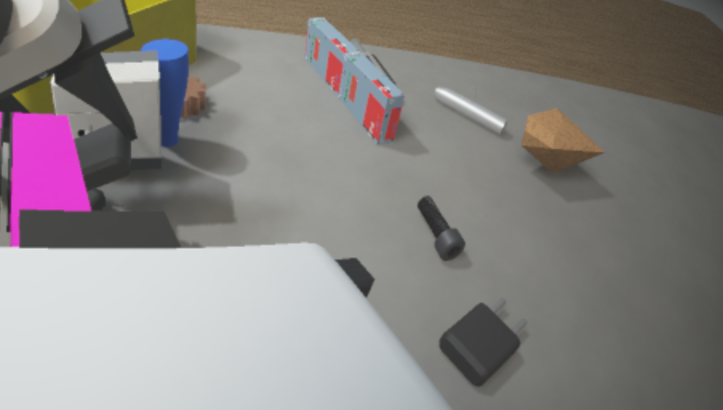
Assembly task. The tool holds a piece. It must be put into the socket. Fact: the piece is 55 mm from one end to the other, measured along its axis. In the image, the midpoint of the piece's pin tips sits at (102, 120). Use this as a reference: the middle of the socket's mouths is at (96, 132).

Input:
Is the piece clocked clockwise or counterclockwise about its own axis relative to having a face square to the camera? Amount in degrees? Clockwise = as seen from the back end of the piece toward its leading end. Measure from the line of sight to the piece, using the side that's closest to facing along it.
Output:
counterclockwise, 34 degrees

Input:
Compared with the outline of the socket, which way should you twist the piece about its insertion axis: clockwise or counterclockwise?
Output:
Twist it clockwise.

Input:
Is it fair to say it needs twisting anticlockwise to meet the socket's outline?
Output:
No

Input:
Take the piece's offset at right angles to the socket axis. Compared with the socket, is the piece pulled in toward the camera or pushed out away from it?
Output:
Pulled in
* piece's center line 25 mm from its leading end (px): (99, 145)
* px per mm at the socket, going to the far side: 1.3
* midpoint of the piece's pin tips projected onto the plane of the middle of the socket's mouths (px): (102, 117)
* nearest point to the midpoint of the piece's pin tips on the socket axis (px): (96, 136)
